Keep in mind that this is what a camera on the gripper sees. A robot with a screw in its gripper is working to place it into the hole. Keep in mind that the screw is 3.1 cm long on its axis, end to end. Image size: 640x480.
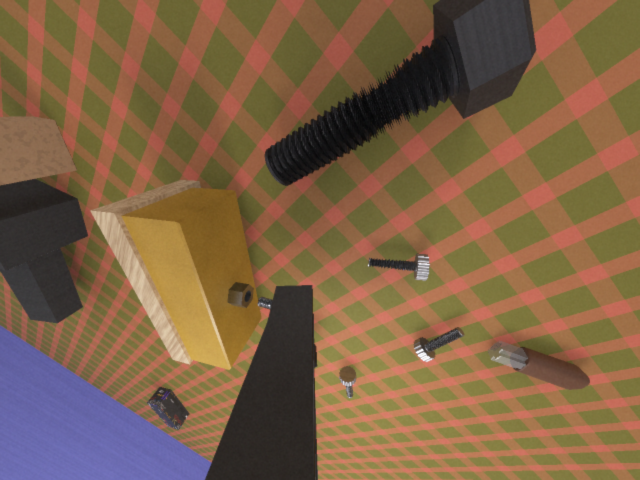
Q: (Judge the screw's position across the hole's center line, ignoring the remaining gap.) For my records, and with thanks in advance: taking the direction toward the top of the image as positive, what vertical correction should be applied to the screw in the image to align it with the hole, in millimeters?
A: +1.6 mm
